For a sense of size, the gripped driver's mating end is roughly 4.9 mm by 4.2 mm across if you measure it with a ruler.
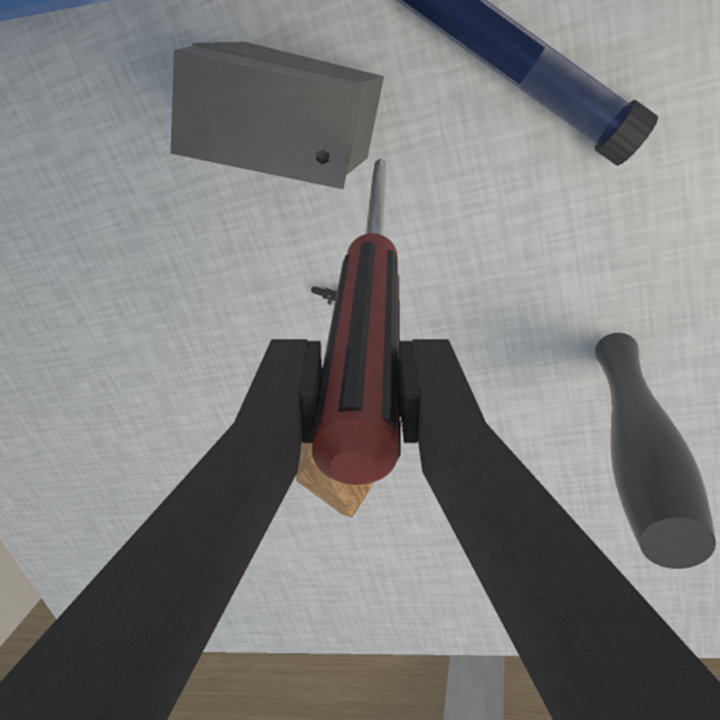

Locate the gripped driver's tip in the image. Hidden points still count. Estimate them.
(380, 164)
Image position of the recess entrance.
(322, 157)
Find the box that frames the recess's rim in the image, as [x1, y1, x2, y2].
[315, 149, 329, 164]
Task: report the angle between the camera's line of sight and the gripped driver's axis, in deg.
14.8
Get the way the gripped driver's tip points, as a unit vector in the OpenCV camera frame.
[0.05, -0.54, 0.84]
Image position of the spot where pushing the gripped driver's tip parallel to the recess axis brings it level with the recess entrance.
(380, 163)
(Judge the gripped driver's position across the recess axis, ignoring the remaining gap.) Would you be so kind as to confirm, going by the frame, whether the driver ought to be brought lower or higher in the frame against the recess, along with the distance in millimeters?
Higher, 2 mm
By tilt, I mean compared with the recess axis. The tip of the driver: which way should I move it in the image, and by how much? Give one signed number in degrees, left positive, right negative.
1.9°
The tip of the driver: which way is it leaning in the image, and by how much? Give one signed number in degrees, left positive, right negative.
-1.9°
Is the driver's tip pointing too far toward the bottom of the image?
No
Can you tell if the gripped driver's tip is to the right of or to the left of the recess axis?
right
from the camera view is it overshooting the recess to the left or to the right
to the right
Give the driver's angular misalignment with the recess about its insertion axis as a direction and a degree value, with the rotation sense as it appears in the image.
anticlockwise 11.4 deg
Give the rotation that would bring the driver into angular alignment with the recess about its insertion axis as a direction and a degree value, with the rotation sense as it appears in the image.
clockwise 11.4 deg
